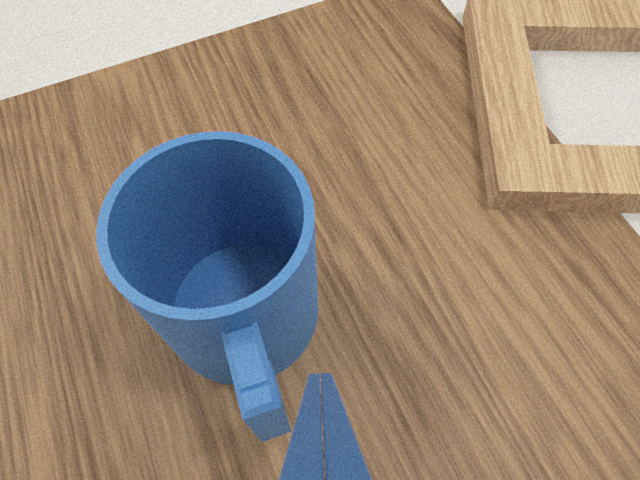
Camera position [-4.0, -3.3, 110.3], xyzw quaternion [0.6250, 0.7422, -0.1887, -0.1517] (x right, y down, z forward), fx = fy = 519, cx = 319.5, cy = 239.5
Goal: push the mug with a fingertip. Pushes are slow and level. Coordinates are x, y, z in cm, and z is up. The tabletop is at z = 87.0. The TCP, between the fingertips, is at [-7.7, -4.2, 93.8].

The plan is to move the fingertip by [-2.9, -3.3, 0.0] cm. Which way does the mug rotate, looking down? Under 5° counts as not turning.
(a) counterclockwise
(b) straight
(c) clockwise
b

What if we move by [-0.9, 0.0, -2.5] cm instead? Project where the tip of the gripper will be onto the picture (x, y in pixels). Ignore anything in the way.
[325, 369]

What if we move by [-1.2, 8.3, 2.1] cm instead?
[625, 369]
